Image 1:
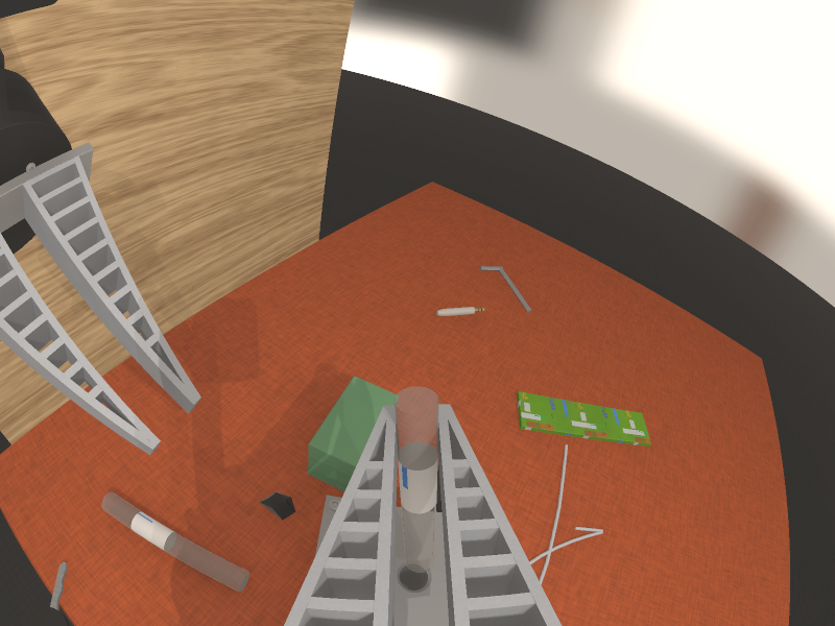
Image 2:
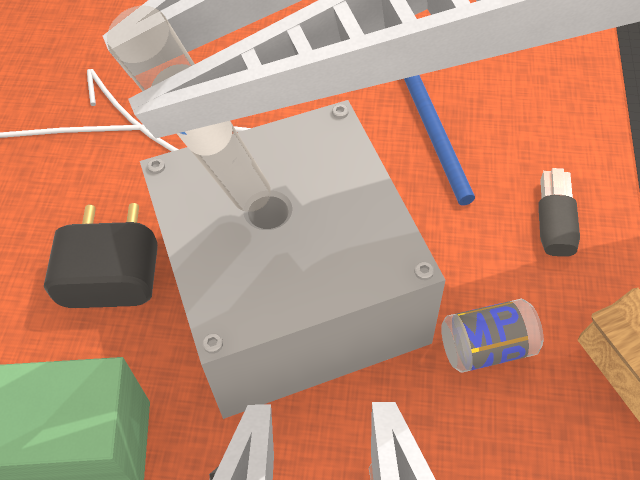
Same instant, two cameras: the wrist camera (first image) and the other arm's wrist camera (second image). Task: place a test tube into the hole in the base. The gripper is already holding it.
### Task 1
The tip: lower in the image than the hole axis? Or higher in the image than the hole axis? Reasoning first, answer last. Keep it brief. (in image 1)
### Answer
Tip at (420, 561), hole at (414, 576)
Gap along the axis ≈ 12.6 mm
Pushed straight in, it lands at (414, 567)
Its miss has a component of 8.8 px up in the image
Scale that way ≈ 1.8 px/mm
Offset = 8.8 / 1.8 = 4.9 mm
Final answer: higher
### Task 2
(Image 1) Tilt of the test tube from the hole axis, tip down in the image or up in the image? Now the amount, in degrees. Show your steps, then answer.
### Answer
Tip at (420, 561)
50 mm back along its center line: (418, 502)
If it were straight, that would be at (448, 527)
The difference has a component of 25.8 px up in the image
At about 2.27 px/mm, that's 25.8 / 2.27 = 11.4 mm
Its rear end leans asin(11.4 / 50) = 13° that way, so its tip points down in the image
Final answer: 13 degrees down
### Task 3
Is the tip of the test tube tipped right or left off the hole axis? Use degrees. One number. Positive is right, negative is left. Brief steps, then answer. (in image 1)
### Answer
Tip at (420, 561)
50 mm back along its center line: (418, 502)
If it were straight, that would be at (448, 527)
The difference has a component of 27.7 px left
At about 2.48 px/mm, that's 27.7 / 2.48 = 11.2 mm
Its rear end leans asin(11.2 / 50) = 13° that way, so its tip points right
Final answer: 13
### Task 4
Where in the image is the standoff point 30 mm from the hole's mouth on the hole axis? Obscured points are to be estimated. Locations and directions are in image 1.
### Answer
(428, 561)
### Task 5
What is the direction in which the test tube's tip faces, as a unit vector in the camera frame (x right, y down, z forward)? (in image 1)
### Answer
[0.01, 0.89, 0.46]
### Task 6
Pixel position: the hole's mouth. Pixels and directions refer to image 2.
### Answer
(267, 209)
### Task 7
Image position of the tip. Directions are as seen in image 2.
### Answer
(251, 193)
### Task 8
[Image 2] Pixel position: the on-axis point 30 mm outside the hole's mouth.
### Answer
(259, 157)
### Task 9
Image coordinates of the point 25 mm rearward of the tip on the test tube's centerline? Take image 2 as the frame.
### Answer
(232, 167)
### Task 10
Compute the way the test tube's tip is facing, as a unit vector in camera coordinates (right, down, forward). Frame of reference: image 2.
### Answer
[0.15, 0.28, 0.95]
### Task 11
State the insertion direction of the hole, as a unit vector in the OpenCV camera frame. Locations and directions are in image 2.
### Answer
[0.03, 0.55, 0.83]
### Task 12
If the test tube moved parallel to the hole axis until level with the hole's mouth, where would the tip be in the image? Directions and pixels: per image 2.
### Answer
(255, 214)
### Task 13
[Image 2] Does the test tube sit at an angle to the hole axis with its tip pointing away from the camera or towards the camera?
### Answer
away
